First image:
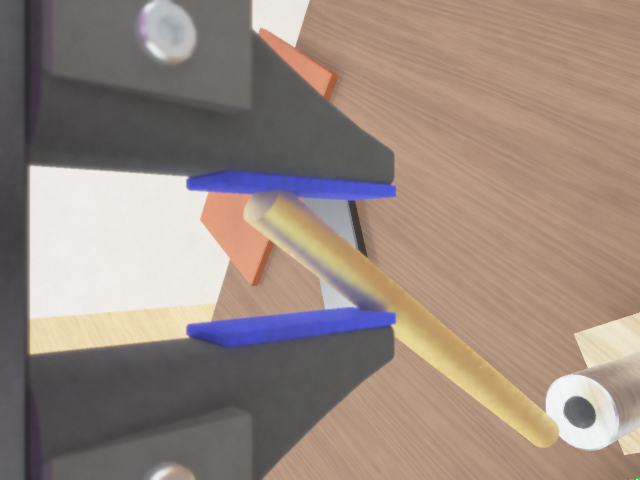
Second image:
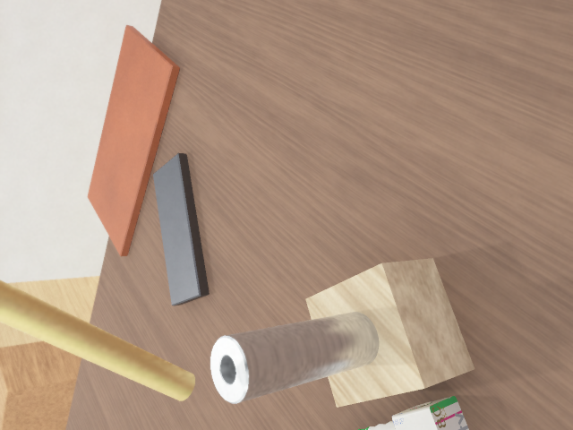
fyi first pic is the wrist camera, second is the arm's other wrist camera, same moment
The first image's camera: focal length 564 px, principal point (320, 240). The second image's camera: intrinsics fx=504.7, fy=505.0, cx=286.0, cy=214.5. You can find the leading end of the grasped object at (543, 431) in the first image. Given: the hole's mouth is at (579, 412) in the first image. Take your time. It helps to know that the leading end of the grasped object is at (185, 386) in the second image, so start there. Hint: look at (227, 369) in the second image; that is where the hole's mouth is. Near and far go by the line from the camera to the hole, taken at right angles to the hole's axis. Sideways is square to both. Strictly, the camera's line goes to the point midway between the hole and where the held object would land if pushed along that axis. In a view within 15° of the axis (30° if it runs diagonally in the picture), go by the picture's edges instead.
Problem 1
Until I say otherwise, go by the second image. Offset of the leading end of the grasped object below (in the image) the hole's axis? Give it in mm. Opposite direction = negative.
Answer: 1
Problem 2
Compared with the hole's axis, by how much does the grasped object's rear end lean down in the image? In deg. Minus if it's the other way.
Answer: -30.1
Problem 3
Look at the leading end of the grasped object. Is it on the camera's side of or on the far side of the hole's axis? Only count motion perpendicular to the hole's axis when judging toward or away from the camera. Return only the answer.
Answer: Far side
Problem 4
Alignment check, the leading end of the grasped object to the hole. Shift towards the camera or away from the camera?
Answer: Towards
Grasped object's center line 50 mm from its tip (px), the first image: (381, 298)
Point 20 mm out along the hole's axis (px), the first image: (522, 437)
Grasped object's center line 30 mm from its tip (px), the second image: (51, 324)
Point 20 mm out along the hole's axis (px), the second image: (135, 391)
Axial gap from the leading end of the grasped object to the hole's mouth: 8 mm
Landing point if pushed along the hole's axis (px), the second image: (220, 378)
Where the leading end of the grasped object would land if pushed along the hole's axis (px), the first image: (565, 422)
